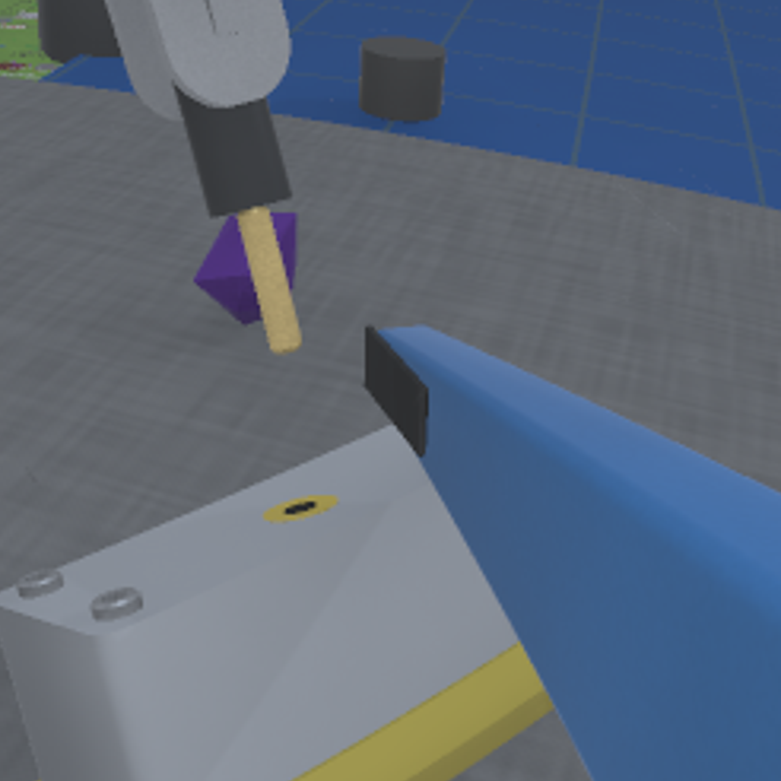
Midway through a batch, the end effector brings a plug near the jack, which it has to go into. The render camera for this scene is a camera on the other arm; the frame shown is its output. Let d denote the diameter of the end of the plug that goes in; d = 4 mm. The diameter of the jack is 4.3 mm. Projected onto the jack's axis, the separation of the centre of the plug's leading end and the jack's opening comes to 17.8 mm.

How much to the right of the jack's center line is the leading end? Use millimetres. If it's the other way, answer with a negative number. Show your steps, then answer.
Leading end at (287, 351), jack at (300, 508)
Gap along the axis ≈ 17.8 mm
Pushed straight in, it lands at (320, 489)
Its miss has a component of 23.5 px right
Scale that way ≈ 8.15 px/mm
Offset = 23.5 / 8.15 = 2.9 mm
Answer: 2.9

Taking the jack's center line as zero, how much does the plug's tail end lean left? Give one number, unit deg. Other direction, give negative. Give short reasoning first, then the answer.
Leading end at (287, 351)
20 mm back along its center line: (247, 191)
If it were straight, that would be at (247, 191)
The difference has a component of 0.0 px right
At about 8.25 px/mm, that's 0.0 / 8.25 = 0.0 mm
Its tail end leans asin(0.0 / 20) = 0° that way
Answer: 0

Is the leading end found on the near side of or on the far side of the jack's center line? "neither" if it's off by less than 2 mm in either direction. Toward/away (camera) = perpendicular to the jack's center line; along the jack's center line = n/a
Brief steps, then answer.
Leading end at (287, 351), jack at (300, 508)
Gap along the axis ≈ 17.8 mm
Pushed straight in, it lands at (320, 489)
Its miss has a component of 13.3 px to the far side
Scale that way ≈ 2.13 px/mm
Offset = 13.3 / 2.13 = 6.2 mm
Answer: Far side
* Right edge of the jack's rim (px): (317, 504)
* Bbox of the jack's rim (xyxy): [283, 502, 317, 514]
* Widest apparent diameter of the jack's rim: 35 px
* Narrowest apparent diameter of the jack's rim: 9 px
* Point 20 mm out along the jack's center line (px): (262, 346)
